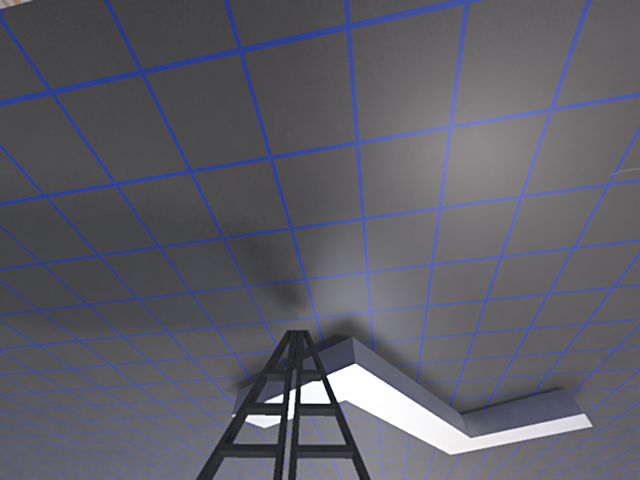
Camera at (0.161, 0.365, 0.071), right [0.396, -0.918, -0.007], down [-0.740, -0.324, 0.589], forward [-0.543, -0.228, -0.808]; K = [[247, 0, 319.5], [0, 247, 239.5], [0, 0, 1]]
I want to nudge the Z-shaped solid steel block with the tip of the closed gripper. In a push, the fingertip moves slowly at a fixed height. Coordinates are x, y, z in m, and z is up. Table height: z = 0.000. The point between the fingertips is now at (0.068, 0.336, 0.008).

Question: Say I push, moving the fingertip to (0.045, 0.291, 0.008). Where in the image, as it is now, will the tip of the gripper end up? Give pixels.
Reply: (362, 377)

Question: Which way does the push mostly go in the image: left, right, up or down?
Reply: right

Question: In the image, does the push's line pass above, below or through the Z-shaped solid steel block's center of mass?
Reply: Through it

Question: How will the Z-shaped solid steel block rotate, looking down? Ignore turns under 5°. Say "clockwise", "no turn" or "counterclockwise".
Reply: no turn

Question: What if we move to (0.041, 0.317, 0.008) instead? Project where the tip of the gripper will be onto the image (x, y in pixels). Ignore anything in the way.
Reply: (314, 370)

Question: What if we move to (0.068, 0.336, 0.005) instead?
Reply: (298, 329)

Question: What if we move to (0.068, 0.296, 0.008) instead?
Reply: (375, 353)
